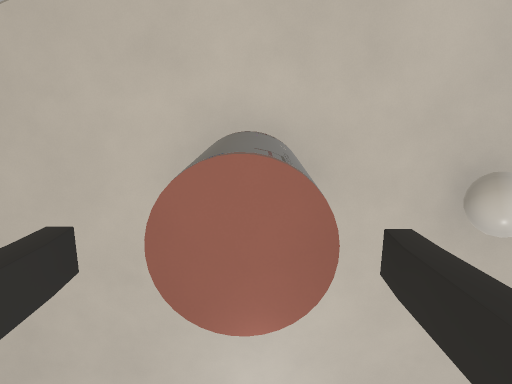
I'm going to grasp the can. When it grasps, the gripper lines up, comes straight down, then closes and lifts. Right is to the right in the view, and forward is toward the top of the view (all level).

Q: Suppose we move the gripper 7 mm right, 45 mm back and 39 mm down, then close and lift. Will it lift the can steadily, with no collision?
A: No.

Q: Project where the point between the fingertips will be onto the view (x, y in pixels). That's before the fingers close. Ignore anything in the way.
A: [250, 305]
